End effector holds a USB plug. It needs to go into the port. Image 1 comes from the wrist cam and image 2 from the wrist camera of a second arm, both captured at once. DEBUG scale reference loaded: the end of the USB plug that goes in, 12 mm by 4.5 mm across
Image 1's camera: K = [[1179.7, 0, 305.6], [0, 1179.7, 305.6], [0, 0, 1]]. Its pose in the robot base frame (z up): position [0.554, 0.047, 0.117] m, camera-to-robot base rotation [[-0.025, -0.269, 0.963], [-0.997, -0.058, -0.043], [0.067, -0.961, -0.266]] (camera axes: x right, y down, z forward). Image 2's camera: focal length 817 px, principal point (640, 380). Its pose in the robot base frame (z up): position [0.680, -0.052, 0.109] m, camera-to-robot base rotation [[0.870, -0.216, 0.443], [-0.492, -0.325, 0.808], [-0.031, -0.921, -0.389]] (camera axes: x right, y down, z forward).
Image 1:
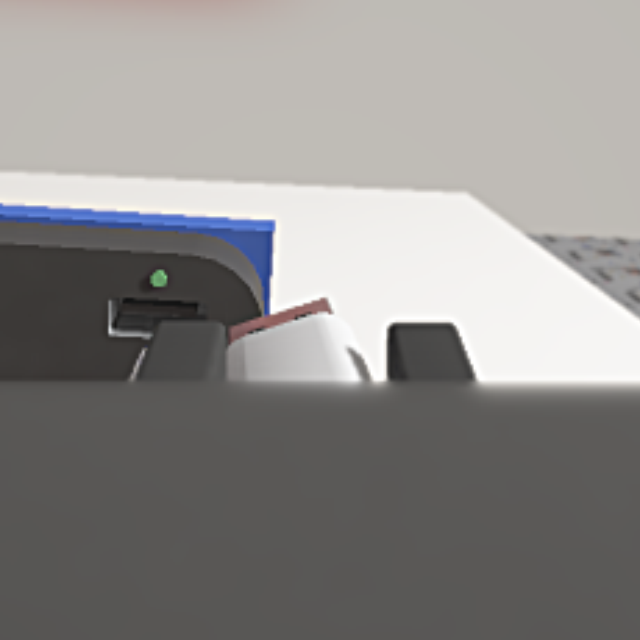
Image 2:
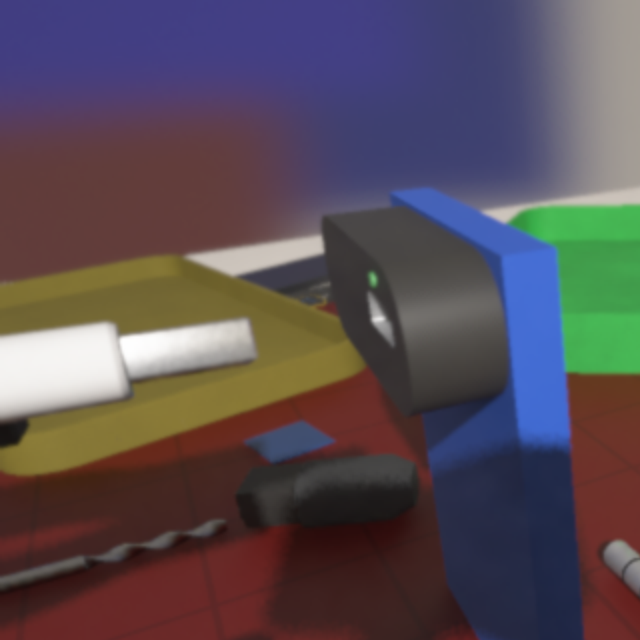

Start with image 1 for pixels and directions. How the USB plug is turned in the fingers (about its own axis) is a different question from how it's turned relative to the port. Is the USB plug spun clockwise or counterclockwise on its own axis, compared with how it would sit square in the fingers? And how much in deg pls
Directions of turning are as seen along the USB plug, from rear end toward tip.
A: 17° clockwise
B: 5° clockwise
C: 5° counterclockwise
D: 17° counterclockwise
D

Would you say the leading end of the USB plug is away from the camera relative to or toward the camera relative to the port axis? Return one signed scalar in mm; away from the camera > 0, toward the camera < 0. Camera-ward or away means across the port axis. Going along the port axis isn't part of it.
-6.5

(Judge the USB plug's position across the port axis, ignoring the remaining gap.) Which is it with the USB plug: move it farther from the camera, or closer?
Move it farther from the camera, 6.5 mm.

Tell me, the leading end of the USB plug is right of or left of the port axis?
right

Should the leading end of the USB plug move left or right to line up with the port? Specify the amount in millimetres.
left, 15.2 mm

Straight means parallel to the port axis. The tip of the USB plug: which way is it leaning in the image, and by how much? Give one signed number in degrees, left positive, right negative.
2°

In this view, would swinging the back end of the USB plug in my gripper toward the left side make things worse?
No

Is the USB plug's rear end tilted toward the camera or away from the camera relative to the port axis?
toward

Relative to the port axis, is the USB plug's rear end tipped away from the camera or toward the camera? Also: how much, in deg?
toward, 3°

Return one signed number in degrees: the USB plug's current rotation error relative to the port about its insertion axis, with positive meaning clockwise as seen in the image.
-21

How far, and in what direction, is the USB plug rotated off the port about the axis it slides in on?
21 degrees counterclockwise

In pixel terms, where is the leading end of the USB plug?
(283, 329)

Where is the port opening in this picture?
(157, 319)

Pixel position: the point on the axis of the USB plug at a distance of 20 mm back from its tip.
(294, 380)

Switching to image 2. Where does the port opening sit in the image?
(380, 317)

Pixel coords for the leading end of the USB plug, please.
(249, 342)

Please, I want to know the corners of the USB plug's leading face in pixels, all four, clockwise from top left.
(249, 317), (258, 358), (249, 365), (241, 327)

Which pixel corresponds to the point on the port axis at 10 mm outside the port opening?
(304, 331)

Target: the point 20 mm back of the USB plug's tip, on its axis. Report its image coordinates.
(31, 376)

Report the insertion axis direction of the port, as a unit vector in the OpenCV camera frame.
[0.87, -0.22, 0.44]

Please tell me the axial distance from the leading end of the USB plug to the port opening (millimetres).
17.5 mm

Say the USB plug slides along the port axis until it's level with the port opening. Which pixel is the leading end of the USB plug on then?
(405, 314)

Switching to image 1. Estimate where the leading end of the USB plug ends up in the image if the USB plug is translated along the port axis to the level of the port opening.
(282, 290)

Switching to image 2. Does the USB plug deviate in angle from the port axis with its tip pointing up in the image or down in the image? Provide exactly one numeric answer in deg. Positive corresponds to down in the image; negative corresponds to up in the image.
1
